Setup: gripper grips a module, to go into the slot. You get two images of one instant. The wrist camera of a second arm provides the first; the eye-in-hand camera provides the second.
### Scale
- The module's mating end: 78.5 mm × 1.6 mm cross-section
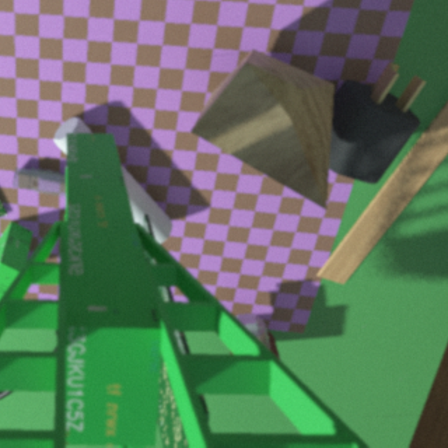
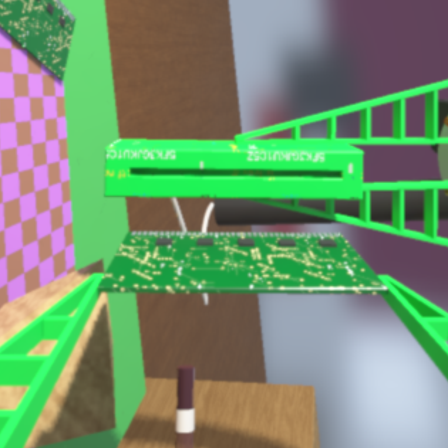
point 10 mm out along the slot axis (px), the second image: (238, 179)
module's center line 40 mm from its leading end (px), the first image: (161, 400)
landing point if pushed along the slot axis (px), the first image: (168, 281)

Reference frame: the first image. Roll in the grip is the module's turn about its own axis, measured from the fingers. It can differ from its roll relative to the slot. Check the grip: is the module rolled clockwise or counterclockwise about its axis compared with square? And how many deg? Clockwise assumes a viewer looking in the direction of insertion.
0.0°
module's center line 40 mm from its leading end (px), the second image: (242, 279)
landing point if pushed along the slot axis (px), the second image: (234, 233)
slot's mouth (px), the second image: (236, 173)

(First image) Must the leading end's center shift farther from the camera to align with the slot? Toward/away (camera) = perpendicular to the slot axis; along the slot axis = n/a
no

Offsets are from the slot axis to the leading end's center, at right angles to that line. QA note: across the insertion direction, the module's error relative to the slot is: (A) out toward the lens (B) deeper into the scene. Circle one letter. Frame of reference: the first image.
B
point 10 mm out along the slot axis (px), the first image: (93, 310)
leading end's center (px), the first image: (167, 285)
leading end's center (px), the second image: (234, 234)
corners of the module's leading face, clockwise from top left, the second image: (132, 231), (335, 233), (335, 237), (132, 235)
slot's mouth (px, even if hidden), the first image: (94, 280)

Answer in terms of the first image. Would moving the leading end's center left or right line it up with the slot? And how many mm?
left, 21.8 mm

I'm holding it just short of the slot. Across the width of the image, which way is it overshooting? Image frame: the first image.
To the right.

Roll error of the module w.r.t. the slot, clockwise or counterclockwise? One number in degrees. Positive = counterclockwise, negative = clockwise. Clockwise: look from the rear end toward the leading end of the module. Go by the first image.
0.0
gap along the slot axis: 1.5 mm

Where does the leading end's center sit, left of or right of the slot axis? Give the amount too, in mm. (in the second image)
left, 0.7 mm

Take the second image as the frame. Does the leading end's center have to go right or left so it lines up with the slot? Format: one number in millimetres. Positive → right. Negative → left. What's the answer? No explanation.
0.7
